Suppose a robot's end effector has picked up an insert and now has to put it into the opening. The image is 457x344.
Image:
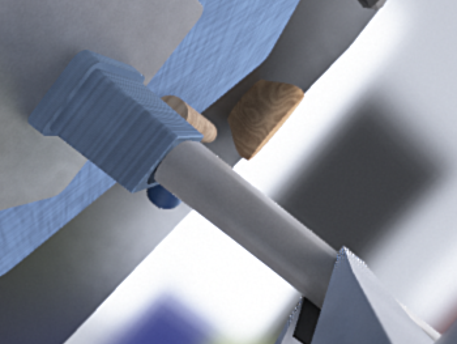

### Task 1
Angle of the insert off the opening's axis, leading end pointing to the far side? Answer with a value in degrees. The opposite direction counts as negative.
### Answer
7

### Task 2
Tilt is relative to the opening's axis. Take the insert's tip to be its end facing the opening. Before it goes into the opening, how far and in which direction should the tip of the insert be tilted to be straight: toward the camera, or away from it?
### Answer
7° toward the camera

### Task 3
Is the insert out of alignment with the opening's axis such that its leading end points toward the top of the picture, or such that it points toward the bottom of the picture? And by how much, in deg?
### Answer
Down, 1 degree

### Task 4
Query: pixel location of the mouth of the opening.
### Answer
[171, 162]

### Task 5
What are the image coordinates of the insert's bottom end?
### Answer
[179, 161]

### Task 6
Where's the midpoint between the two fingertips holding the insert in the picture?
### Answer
[332, 278]

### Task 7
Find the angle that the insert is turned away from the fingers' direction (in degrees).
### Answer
90 degrees

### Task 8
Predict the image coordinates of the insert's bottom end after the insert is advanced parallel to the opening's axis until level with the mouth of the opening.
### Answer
[175, 157]

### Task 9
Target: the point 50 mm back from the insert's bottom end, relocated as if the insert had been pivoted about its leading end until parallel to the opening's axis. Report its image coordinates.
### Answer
[307, 266]
